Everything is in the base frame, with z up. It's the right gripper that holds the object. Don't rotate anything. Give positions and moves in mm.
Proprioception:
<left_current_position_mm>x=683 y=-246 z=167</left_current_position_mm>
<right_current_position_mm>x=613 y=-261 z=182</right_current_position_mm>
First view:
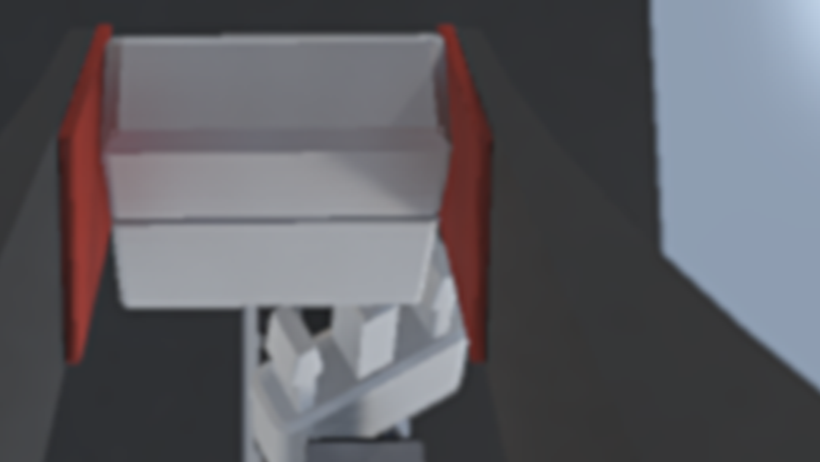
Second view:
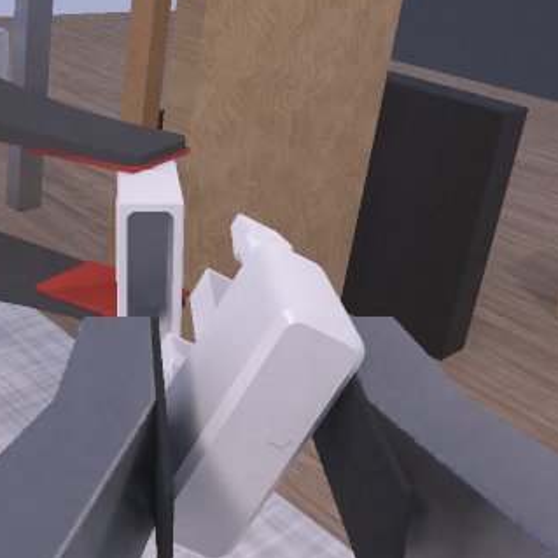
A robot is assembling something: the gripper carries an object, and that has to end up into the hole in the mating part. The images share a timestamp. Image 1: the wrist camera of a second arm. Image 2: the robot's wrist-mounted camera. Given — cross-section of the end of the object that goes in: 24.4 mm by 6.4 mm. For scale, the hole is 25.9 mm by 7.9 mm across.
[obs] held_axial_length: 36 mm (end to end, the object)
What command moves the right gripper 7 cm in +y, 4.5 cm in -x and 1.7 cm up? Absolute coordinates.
x=568 y=-191 z=199
